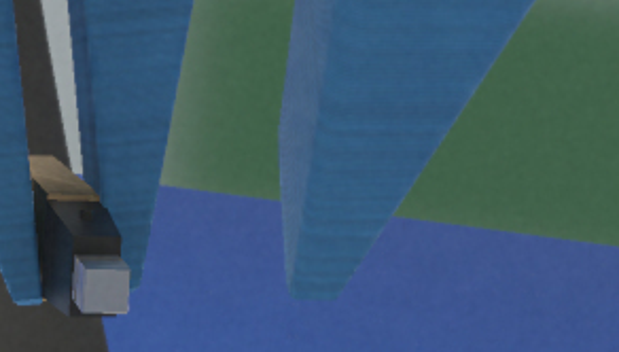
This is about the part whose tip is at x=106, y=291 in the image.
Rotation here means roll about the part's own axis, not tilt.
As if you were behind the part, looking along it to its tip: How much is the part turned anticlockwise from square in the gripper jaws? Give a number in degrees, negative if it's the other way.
8
